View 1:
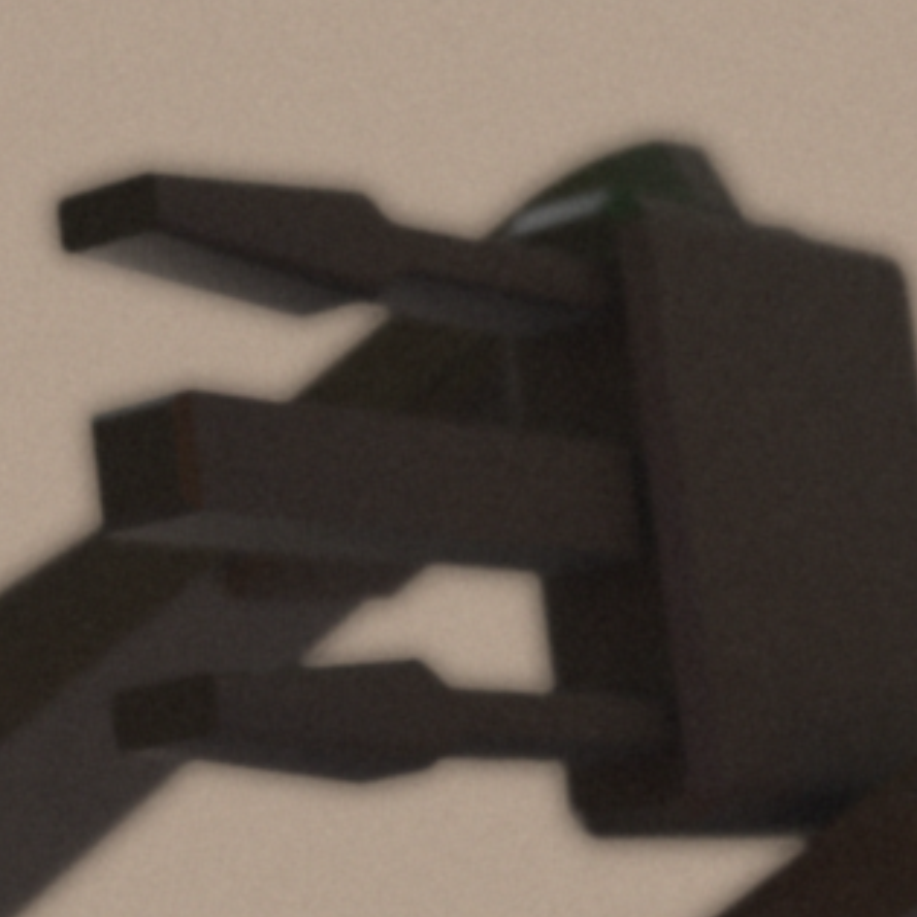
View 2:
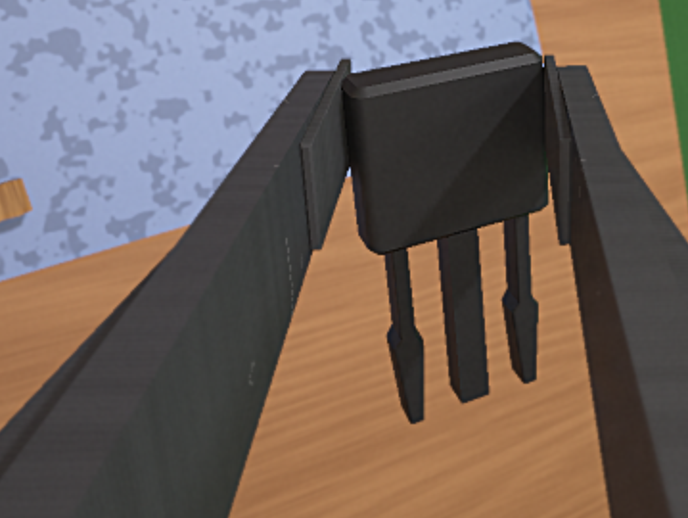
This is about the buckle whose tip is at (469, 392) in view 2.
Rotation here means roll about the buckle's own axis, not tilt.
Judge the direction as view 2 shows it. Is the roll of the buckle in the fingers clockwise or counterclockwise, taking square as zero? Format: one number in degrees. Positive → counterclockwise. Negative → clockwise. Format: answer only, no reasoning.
24

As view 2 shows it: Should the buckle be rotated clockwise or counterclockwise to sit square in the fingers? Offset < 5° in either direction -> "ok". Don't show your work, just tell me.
clockwise
